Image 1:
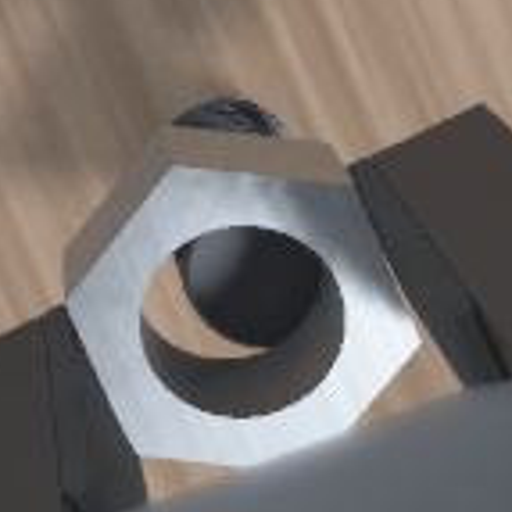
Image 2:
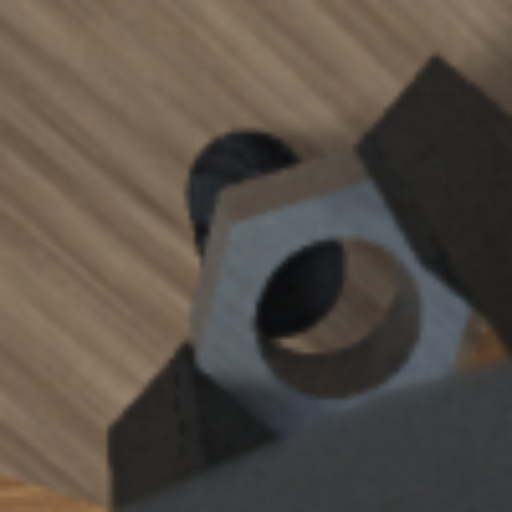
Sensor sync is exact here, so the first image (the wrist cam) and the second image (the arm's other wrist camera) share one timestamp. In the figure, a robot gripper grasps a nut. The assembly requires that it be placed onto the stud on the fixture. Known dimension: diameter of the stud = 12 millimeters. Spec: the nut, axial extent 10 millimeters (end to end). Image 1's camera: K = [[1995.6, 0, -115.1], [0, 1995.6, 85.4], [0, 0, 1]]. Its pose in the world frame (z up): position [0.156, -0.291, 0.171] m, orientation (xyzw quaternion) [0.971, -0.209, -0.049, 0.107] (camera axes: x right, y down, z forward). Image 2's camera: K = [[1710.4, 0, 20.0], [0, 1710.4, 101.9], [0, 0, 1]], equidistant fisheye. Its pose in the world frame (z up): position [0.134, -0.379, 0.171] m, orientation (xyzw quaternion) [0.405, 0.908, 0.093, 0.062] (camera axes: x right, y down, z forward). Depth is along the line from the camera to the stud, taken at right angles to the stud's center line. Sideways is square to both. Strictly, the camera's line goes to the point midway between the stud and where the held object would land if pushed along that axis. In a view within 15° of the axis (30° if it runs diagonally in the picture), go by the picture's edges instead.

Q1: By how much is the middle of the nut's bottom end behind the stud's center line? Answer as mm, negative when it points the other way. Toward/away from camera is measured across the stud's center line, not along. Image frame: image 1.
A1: -2

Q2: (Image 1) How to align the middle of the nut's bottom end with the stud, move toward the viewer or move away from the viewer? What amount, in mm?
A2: away, 2 mm

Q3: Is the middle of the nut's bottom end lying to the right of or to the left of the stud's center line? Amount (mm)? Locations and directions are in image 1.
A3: left, 3 mm

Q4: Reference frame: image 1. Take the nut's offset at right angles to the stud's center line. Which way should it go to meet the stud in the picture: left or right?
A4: Right

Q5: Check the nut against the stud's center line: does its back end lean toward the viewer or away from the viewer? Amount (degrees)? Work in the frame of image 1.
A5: 0°
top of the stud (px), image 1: (269, 271)
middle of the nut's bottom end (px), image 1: (226, 269)
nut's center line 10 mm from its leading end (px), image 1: (241, 321)
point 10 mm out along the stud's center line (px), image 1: (290, 322)
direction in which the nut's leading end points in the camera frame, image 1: [0.07, -0.24, 0.97]
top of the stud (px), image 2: (275, 275)
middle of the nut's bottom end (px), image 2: (319, 278)
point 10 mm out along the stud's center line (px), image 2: (289, 316)
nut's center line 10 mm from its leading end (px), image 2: (338, 318)
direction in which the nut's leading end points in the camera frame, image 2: [0.02, -0.20, 0.98]
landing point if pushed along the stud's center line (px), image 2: (316, 269)
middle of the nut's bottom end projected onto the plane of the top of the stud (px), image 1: (222, 258)
